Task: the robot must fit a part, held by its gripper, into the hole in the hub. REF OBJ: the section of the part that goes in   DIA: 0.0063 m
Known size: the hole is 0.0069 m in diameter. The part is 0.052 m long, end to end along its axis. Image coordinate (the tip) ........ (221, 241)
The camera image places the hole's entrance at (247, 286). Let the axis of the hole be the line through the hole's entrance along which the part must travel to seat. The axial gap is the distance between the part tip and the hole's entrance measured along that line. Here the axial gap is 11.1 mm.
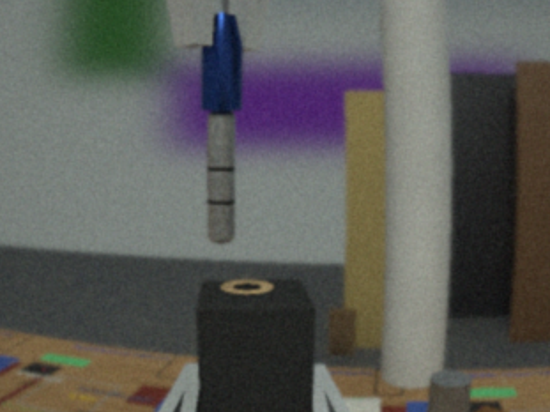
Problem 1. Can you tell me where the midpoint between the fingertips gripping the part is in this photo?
(218, 48)
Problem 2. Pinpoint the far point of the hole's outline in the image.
(246, 283)
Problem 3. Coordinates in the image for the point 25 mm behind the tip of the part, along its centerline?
(221, 132)
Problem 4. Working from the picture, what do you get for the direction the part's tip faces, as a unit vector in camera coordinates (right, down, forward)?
[-0.01, 1.00, 0.09]
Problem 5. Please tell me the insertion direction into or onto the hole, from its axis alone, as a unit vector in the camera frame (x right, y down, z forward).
[0.00, 1.00, 0.05]
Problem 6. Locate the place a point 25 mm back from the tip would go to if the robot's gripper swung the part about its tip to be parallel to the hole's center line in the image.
(220, 132)
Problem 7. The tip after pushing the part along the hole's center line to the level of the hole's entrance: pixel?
(222, 288)
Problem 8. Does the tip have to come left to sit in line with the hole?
No
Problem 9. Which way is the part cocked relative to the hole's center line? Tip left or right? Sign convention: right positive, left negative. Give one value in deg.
-1
